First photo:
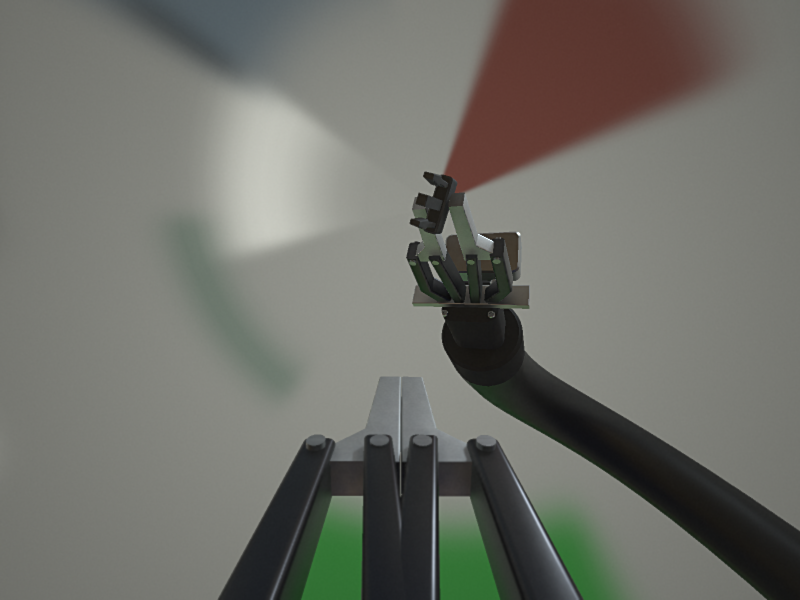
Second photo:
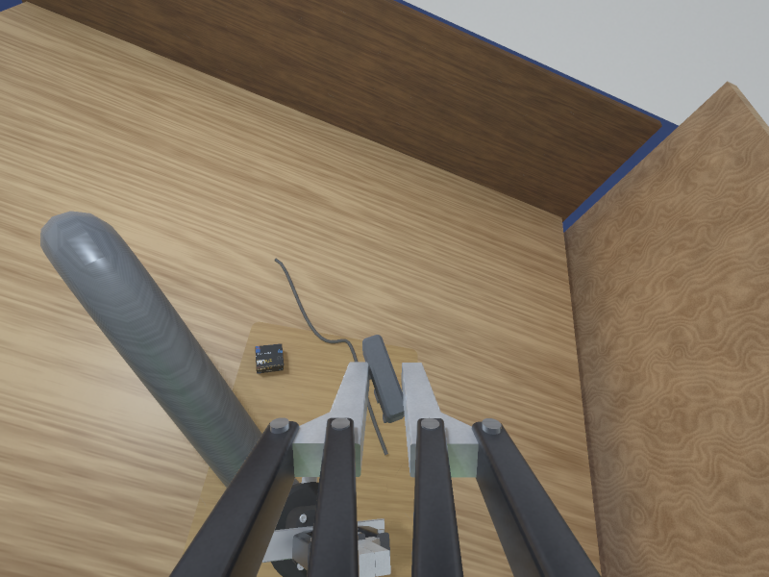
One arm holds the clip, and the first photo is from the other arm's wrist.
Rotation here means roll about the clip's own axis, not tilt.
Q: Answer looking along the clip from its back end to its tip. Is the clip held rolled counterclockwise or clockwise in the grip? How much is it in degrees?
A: counterclockwise, 20.0°

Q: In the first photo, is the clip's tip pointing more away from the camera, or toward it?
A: toward

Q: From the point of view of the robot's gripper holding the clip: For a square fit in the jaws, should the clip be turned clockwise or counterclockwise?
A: clockwise

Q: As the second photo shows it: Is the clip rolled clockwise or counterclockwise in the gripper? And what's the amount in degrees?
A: counterclockwise, 20.0°

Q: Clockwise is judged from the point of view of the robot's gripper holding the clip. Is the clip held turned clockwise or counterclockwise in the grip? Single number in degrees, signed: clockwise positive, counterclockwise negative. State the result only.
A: -20.0

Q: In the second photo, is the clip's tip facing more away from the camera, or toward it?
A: away
